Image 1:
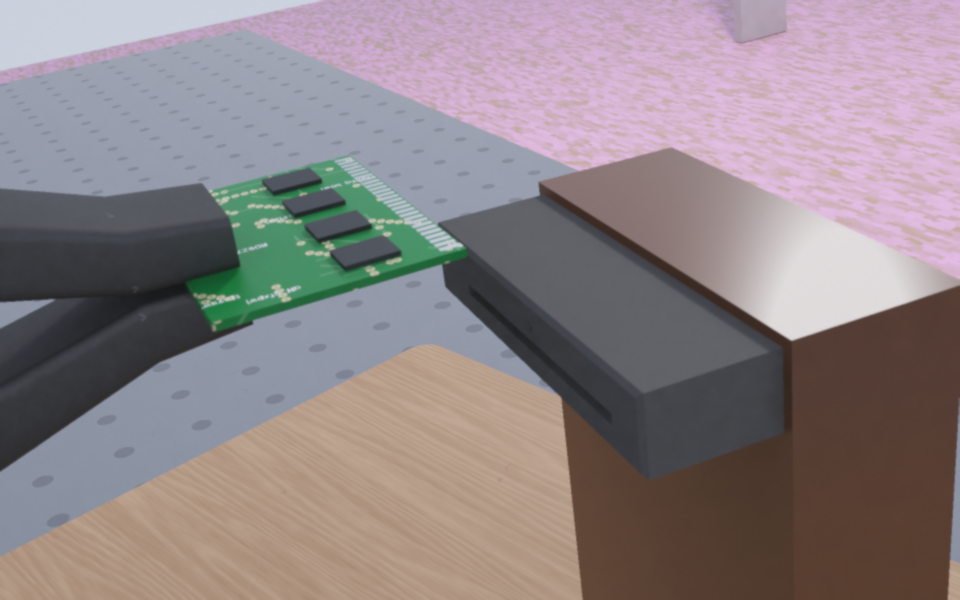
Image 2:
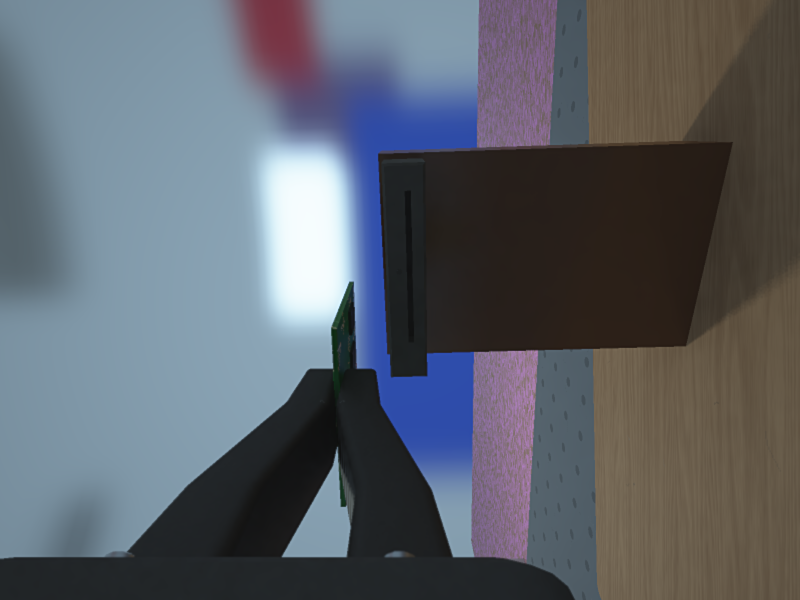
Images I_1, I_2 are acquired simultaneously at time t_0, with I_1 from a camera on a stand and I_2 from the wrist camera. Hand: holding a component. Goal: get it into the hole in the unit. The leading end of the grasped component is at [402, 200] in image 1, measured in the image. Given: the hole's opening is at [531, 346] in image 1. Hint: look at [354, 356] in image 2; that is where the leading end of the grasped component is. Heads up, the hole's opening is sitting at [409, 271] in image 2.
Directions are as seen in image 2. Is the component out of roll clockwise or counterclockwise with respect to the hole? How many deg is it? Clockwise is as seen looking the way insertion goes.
Clockwise, 2 deg

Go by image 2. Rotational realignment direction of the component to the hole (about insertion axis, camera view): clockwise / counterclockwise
counterclockwise

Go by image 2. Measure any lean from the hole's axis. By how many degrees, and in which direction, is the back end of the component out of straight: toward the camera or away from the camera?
2°, toward the camera

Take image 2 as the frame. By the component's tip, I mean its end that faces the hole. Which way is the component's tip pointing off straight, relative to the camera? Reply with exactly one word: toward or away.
away

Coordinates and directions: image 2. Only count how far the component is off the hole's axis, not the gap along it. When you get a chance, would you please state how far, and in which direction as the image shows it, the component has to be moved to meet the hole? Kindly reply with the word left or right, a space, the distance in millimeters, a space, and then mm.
right 17 mm

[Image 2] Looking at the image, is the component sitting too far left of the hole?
Yes

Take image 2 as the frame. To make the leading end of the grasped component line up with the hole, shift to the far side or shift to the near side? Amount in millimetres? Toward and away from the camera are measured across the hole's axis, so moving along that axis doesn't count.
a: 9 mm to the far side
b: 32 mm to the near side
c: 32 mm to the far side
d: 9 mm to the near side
b

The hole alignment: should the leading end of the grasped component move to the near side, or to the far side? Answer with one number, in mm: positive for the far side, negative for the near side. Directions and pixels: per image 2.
-32
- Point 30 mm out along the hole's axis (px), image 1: [370, 395]
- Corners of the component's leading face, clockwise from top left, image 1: [351, 155], [464, 246], [465, 254], [352, 163]
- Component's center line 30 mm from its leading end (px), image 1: [247, 242]
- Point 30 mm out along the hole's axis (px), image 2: [411, 300]
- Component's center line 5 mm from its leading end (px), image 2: [353, 362]
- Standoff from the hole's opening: 11 mm
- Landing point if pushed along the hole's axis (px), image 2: [357, 343]
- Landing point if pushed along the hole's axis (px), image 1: [455, 186]

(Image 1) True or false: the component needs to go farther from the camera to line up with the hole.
False
